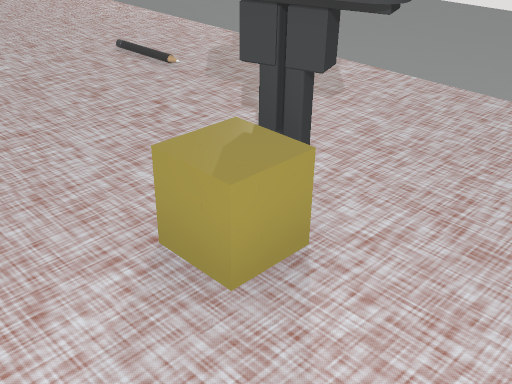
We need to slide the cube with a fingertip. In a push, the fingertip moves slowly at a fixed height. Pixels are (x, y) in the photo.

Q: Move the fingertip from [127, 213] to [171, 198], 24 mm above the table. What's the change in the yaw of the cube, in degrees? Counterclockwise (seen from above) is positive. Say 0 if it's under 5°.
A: -15
